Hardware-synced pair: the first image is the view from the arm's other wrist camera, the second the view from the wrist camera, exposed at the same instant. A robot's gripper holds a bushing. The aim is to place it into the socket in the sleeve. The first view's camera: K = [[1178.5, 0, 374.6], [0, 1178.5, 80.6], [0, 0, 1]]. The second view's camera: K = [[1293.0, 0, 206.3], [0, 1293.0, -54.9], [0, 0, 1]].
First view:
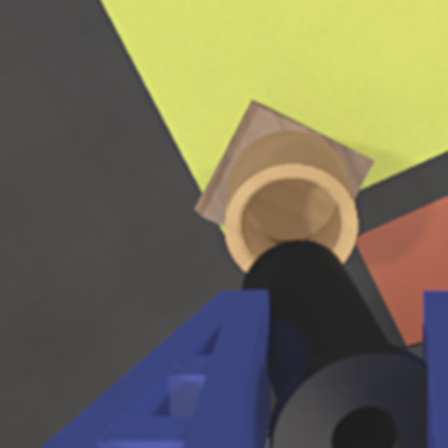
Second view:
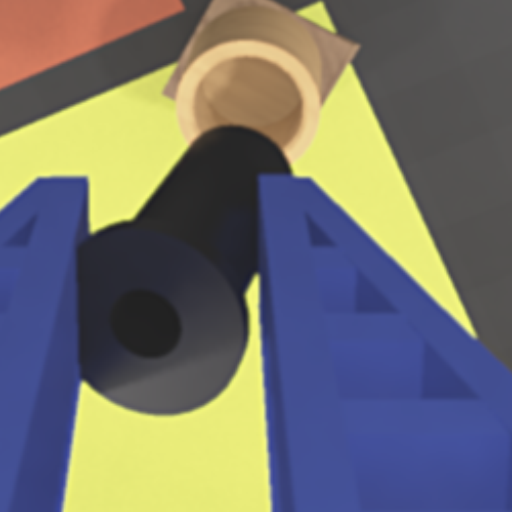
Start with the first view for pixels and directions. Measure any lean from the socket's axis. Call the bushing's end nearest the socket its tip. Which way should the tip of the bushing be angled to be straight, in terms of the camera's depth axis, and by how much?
Away from the camera, 2°

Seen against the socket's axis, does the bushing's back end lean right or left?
Right

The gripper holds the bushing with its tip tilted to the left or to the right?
The tip is tilted to the left.
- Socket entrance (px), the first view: [291, 226]
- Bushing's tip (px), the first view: [294, 289]
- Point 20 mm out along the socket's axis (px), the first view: [296, 300]
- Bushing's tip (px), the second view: [237, 181]
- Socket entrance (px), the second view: [247, 109]
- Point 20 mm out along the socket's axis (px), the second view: [234, 186]
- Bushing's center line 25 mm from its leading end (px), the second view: [158, 304]
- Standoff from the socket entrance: 18.1 mm
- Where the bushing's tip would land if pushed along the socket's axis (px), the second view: [249, 112]
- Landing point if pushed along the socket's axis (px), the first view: [290, 224]

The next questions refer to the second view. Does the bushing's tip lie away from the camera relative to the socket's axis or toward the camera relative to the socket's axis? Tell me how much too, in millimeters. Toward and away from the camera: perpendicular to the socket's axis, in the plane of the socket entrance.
Away, 0.3 mm
